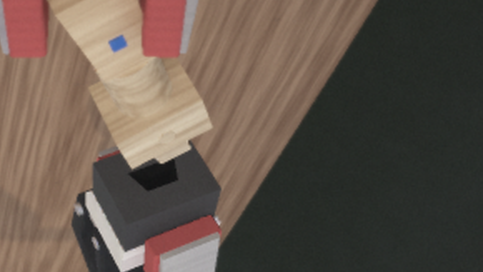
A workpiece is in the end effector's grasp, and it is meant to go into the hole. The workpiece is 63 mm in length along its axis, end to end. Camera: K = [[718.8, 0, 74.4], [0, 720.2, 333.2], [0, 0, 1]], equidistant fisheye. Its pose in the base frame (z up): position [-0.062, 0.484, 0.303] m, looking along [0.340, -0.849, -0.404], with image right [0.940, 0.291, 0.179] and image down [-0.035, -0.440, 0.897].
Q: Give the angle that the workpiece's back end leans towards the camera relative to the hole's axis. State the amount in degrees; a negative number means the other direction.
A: +10
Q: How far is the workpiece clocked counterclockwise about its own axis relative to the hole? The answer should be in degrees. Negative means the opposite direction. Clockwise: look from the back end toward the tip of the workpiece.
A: -4
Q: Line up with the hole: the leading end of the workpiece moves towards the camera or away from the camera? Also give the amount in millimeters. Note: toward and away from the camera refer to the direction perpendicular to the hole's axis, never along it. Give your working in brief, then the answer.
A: Tip at [171, 147], hole at [156, 175]
Gap along the axis ≈ 17.9 mm
Pushed straight in, it lands at [165, 189]
Its miss has a component of 12.6 px towards the camera
Scale that way ≈ 3.18 px/mm
Offset = 12.6 / 3.18 = 4.0 mm
Answer: 4.0 mm away
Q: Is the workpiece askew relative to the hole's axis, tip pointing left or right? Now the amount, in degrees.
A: 17° right
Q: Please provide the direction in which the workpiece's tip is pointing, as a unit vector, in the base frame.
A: [0.63, -0.77, -0.09]
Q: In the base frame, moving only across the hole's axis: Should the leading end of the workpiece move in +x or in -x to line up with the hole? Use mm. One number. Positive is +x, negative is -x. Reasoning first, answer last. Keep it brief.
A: Move right ≈ -2.6 mm, along [0.89, 0.29, 0.35]
Move away from the camera ≈ 4.0 mm, along [0.32, 0.15, -0.94]
x: -2.6 × 0.89 + 4.0 × 0.32 = -1.0 mm
Answer: -1.0
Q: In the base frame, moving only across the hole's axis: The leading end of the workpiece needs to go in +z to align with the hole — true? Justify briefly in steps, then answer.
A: Move right ≈ -2.6 mm, along [0.89, 0.29, 0.35]
Move away from the camera ≈ 4.0 mm, along [0.32, 0.15, -0.94]
z: -2.6 × 0.35 + 4.0 × -0.94 = -4.7 mm
Answer: No
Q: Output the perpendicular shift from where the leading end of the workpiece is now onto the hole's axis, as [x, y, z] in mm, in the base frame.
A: [-1.0, -0.2, -4.6]
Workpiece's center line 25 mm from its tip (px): [142, 92]
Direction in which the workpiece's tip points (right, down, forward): [0.35, 0.23, 0.91]
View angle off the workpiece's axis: 31°
